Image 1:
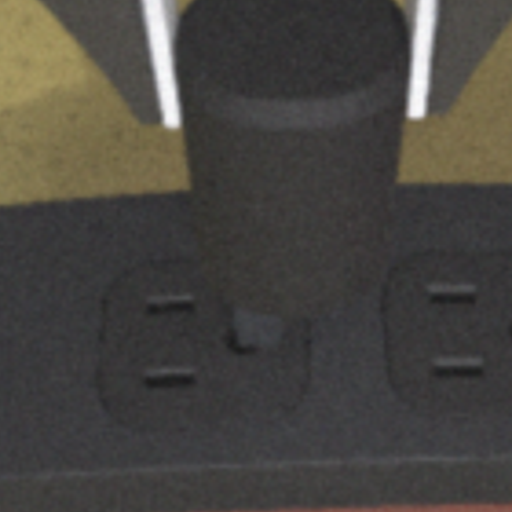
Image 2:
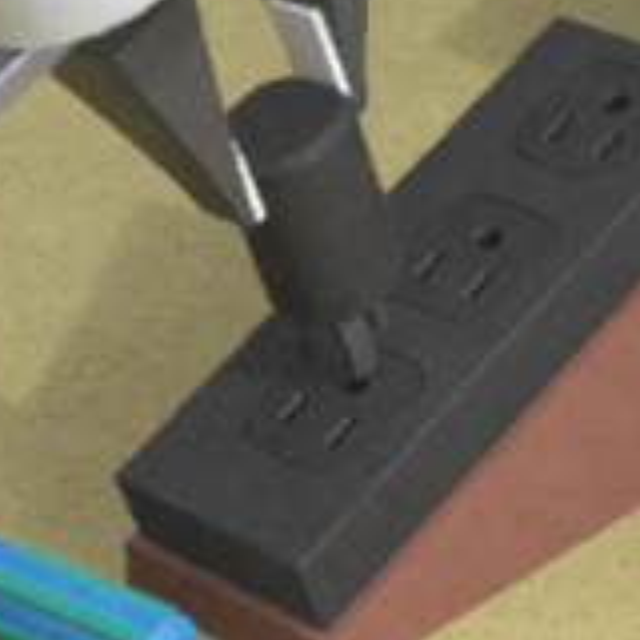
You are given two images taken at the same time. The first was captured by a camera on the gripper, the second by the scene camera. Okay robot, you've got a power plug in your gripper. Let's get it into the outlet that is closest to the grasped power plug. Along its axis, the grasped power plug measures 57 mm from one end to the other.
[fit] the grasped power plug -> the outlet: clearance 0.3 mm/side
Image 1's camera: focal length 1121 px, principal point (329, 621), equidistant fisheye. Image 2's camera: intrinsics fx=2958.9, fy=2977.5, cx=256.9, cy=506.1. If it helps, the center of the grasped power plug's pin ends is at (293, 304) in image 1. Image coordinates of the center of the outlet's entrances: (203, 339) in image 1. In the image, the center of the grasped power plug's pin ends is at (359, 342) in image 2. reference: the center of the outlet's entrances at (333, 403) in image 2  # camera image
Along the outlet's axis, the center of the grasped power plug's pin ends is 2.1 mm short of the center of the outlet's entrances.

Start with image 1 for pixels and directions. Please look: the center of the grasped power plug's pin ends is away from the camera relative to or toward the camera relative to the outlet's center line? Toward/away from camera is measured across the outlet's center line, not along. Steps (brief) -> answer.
Image 1: tip at (293, 304), outlet at (203, 339)
Image 2: tip at (359, 342), outlet at (333, 403)
Let g be the gap along the axis, d the offset away from image 1's camera, and s the offset to the right in image 1
s ≈ 14.0 mm
In image 1 it looks 2.4 mm out along the axis: 0.49 g + 0.87 d - 0.07 s = 2.4
In image 2 it looks 9.3 mm out along the axis: 0.71 g + 0.54 d + 0.45 s = 9.3
Solving: g = 2.2 mm, d = 2.6 mm
Final answer: Away
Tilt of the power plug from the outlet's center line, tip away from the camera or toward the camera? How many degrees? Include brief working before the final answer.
Tip at (293, 304)
50 mm back along its center line: (292, 73)
If it were straight, that would be at (283, 83)
The difference has a component of 9.2 px away from the camera
At about 6.45 px/mm, that's 9.2 / 6.45 = 1.4 mm
Its tail end leans asin(1.4 / 50) = 2° that way, so its tip points toward the camera
Final answer: 2° toward
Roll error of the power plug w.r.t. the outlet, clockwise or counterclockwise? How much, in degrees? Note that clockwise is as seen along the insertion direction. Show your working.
Across its tip, its midline runs from (238, 306) to (348, 303)
Matched to the outlet, that would run from (238, 306) to (348, 303)
So it's rolled about 0°
Final answer: 0°
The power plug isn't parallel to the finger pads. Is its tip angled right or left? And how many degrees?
1° left
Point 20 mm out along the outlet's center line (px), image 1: (189, 268)
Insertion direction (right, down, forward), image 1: [-0.01, 0.25, 0.97]
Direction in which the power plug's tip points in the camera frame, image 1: [-0.03, 0.28, 0.96]
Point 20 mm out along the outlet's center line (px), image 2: (306, 331)
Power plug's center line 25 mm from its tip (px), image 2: (325, 248)
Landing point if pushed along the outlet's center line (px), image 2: (362, 349)
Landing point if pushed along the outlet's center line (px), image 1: (293, 311)
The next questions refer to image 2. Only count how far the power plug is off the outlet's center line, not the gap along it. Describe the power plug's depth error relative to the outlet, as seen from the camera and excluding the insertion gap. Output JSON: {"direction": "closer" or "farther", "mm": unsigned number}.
{"direction": "farther", "mm": 11.2}
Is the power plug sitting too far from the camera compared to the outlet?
Yes
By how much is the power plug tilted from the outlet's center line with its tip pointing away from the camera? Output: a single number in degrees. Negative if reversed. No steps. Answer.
-2
